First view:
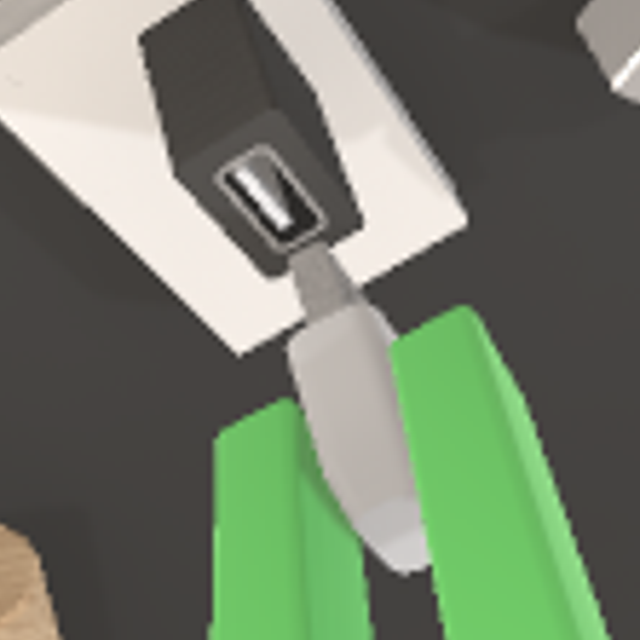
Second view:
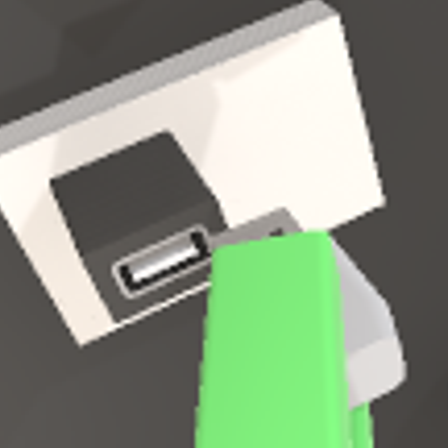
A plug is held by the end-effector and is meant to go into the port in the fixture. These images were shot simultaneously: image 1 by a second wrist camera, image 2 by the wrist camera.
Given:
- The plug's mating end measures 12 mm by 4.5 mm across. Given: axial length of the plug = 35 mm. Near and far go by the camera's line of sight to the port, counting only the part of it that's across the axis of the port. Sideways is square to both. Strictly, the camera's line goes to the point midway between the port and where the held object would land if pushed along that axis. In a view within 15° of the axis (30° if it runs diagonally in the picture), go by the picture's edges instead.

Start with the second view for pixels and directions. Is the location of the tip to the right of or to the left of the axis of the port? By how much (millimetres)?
Right, 12 mm

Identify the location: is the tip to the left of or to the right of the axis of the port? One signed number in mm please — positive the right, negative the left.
12

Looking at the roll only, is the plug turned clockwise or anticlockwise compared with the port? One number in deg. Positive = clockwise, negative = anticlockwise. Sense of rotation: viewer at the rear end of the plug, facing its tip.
2
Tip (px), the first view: [327, 279]
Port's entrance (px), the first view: [272, 200]
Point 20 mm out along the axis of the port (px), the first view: [316, 336]
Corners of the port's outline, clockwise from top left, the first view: [219, 175], [263, 148], [322, 223], [281, 247]
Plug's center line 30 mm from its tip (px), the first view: [398, 490]
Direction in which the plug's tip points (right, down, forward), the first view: [-0.22, -0.78, 0.59]
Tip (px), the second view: [249, 233]
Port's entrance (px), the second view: [165, 261]
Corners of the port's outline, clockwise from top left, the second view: [115, 266], [200, 228], [212, 256], [129, 294]
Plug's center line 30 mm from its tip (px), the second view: [335, 355]
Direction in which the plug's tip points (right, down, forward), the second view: [-0.43, -0.54, 0.72]
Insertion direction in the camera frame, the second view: [-0.43, -0.54, 0.72]
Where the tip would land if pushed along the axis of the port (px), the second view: [245, 228]
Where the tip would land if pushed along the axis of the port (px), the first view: [323, 269]

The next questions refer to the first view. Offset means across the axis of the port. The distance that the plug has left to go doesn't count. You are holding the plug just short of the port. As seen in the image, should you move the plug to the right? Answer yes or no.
No
